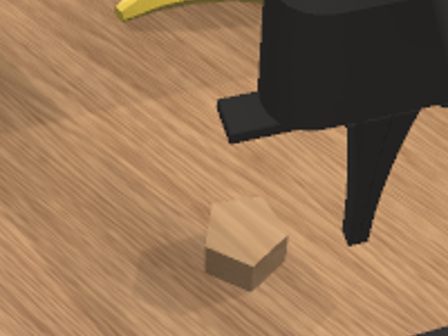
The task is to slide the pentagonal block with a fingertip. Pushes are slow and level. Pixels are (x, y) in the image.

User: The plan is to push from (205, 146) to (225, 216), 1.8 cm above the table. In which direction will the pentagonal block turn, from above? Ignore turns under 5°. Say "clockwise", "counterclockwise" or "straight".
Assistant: counterclockwise

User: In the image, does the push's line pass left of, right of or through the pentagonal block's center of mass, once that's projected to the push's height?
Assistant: Left of it

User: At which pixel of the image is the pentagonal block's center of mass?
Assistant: (243, 242)

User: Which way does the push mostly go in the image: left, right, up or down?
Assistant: down
